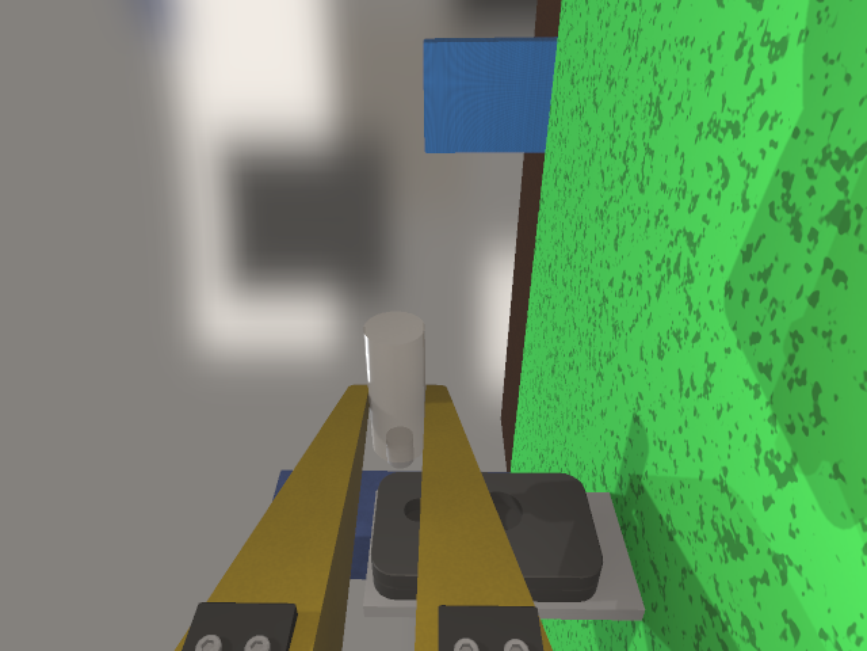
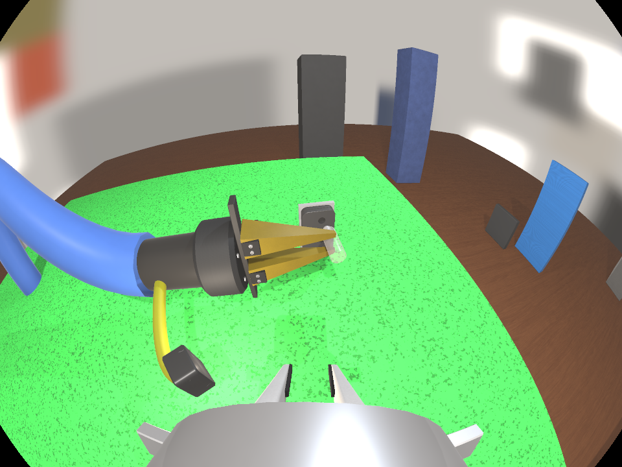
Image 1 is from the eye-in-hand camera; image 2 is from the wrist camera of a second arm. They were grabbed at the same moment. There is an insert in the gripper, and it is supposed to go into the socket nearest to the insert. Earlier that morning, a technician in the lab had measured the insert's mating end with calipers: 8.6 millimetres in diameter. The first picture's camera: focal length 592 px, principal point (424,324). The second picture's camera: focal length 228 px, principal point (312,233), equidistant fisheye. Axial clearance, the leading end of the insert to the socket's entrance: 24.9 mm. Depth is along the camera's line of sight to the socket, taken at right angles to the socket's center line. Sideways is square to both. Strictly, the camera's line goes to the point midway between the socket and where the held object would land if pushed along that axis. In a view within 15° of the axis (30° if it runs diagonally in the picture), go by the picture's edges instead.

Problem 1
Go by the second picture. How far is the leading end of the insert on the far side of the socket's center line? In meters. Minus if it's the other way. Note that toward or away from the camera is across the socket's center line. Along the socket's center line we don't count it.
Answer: -0.005
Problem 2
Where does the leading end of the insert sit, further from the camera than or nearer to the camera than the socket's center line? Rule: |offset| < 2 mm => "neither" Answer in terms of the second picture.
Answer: nearer
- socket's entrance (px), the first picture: (417,509)
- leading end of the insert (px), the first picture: (400,459)
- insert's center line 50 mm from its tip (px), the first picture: (394,330)
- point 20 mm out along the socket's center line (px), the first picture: (416,469)
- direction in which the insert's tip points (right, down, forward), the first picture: [0.01, 0.84, 0.55]
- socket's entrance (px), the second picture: (321,220)
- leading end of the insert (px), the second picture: (326,228)
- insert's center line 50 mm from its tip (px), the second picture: (338,256)
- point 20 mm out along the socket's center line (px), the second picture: (325,229)
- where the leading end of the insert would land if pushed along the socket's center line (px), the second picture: (321,217)
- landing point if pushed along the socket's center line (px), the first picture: (403,510)
